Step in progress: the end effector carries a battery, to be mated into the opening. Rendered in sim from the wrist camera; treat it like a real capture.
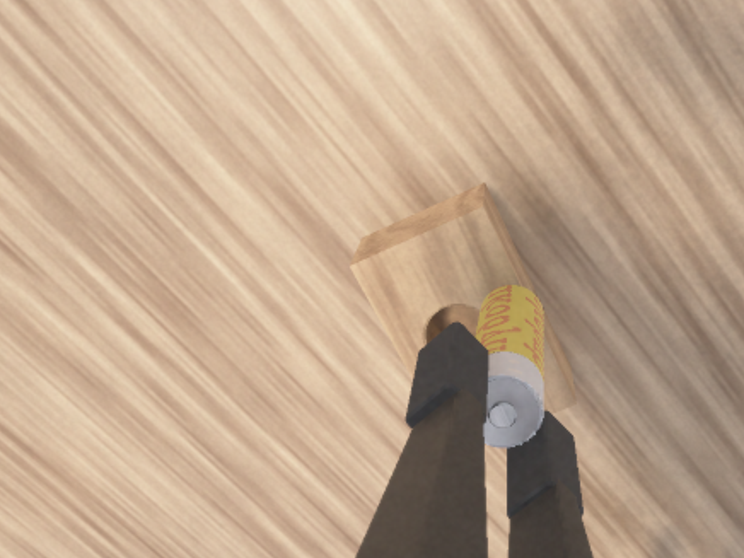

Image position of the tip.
[511, 314]
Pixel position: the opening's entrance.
[458, 337]
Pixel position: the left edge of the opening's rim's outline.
[425, 335]
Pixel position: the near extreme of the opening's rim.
[459, 306]
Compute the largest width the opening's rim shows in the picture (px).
67
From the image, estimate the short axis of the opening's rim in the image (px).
60
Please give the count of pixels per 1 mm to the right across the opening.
4.4
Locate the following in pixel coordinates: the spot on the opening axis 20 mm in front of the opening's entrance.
[454, 376]
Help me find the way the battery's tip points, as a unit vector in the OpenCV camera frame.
[0.04, -0.42, 0.91]
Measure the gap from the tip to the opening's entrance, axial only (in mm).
2.1
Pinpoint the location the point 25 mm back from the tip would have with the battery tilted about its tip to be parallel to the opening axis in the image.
[512, 363]
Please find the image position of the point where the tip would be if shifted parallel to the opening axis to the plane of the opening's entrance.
[511, 311]
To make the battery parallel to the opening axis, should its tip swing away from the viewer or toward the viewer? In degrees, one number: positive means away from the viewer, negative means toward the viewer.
-3
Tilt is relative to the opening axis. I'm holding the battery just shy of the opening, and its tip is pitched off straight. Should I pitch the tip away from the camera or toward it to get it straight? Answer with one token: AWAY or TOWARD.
TOWARD
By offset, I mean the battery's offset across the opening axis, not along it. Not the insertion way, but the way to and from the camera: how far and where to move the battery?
7.1 mm farther from the camera
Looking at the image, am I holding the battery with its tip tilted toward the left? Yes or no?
No
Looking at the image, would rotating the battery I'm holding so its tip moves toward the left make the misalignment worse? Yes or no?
No
